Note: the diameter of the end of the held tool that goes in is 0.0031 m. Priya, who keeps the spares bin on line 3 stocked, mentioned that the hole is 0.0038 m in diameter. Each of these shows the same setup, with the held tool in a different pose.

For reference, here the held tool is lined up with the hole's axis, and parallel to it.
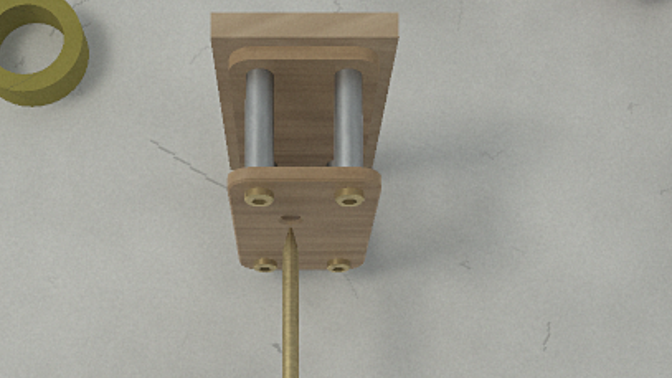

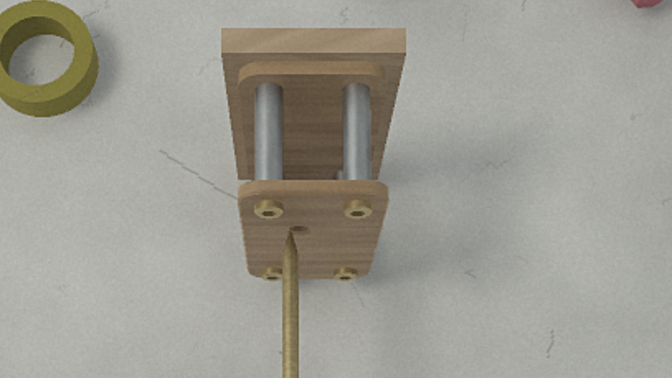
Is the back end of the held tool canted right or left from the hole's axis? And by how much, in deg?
0 degrees

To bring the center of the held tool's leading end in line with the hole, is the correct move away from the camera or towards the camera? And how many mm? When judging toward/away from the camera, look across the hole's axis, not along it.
away, 1 mm
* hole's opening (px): [299, 230]
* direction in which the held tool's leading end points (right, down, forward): [0.00, -0.98, 0.21]

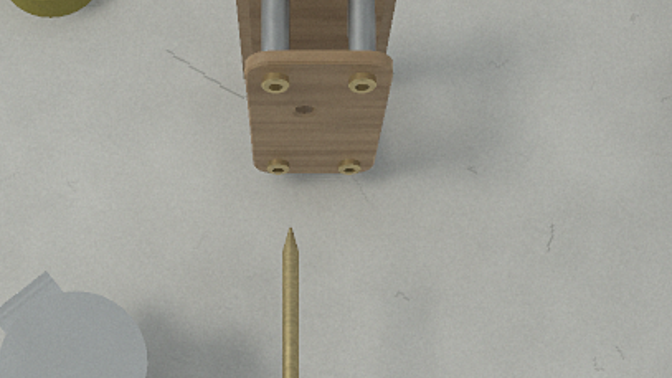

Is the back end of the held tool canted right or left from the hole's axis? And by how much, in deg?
0 degrees

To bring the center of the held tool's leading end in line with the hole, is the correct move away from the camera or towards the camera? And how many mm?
away, 3 mm
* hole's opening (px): [304, 111]
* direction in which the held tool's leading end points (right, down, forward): [0.00, -0.99, 0.17]

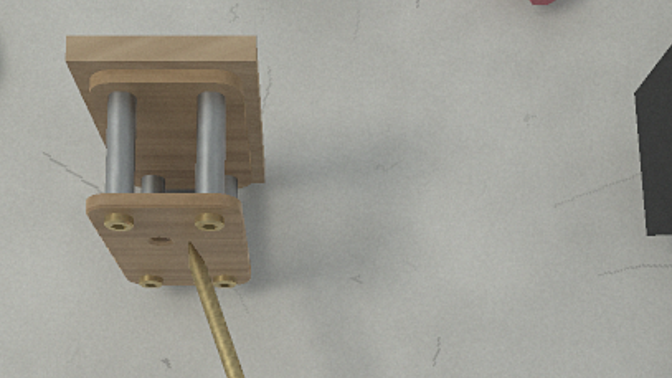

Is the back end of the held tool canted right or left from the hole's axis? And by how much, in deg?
right, 19 degrees

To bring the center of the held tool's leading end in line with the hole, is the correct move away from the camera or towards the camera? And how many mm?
away, 1 mm
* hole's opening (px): [160, 241]
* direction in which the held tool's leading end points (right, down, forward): [-0.33, -0.93, 0.15]

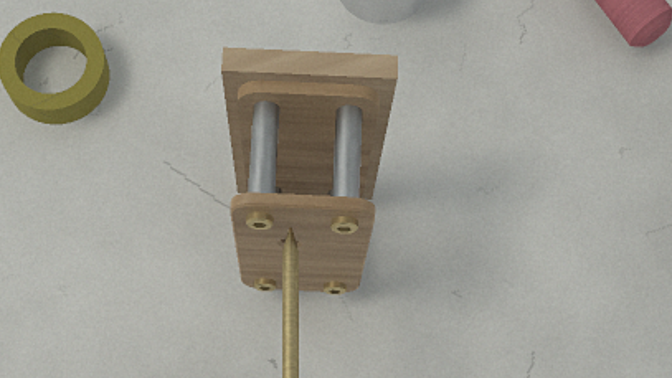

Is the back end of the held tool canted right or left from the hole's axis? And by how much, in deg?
right, 3 degrees

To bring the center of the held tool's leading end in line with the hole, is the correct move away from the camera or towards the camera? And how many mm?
away, 11 mm
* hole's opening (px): [289, 243]
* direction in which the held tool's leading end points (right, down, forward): [0.00, -0.99, 0.17]

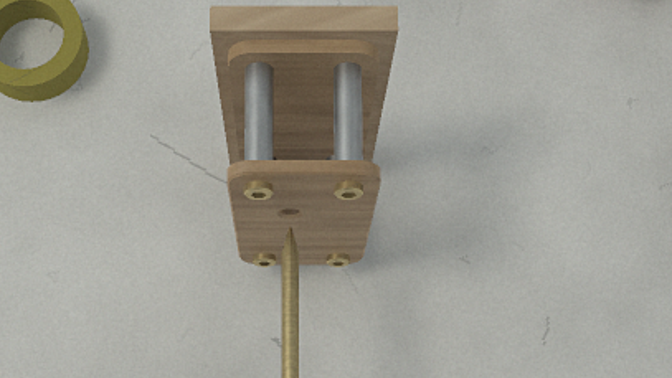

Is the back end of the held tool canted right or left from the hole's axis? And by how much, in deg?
0 degrees

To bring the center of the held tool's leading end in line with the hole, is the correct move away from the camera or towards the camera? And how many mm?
0 mm
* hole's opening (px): [290, 213]
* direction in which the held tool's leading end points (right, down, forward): [0.00, -0.99, 0.17]
